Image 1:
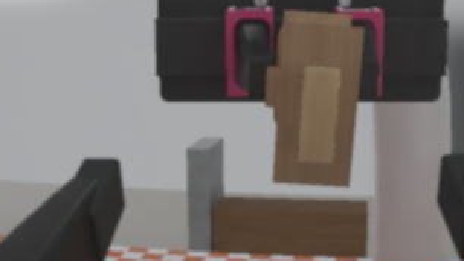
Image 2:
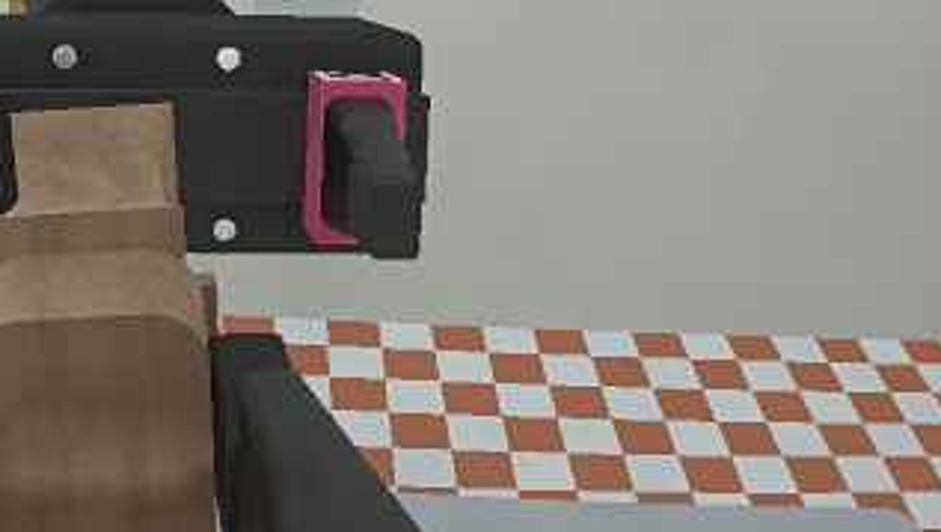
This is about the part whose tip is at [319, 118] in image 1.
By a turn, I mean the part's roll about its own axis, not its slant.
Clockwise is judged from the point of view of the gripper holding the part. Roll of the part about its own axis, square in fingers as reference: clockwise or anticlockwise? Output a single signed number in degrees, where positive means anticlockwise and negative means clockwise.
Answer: +3.7
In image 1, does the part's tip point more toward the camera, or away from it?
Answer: toward
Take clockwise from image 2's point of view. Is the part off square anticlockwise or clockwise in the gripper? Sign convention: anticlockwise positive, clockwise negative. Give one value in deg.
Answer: +3.7
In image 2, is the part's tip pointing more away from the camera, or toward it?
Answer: away
